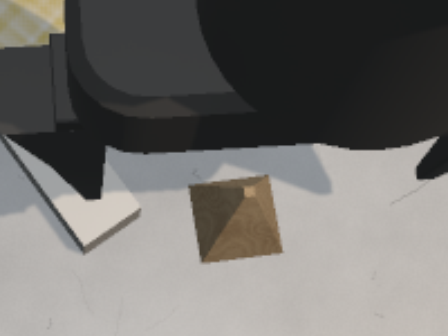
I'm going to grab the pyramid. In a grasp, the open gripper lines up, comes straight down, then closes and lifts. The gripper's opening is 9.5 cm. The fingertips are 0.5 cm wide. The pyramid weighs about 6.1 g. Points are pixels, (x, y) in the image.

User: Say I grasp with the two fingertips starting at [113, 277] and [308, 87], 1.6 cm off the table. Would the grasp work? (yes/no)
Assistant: no
